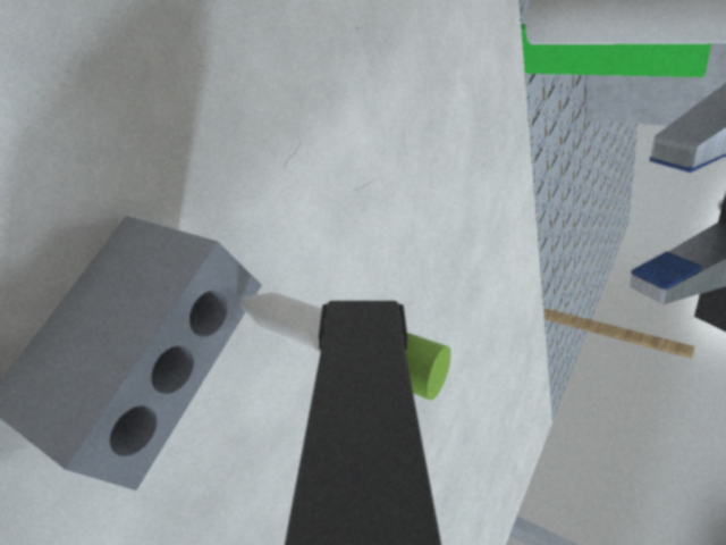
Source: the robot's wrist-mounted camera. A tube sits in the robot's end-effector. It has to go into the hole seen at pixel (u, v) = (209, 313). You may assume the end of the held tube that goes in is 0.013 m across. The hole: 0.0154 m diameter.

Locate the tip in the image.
[243, 301]
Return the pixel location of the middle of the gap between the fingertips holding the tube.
[363, 339]
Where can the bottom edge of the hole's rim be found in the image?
[199, 336]
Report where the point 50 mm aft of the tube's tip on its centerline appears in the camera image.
[369, 347]
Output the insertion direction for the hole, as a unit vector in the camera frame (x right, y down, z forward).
[-0.82, -0.22, 0.53]
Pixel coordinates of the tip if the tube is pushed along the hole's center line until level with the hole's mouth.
[239, 300]
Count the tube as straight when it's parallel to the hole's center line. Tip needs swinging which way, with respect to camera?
Away from the camera.
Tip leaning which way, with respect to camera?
Toward the camera.
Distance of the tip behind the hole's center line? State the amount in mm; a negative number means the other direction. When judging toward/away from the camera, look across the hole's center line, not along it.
+10
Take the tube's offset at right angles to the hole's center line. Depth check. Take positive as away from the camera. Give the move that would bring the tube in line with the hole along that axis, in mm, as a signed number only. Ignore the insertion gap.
-10
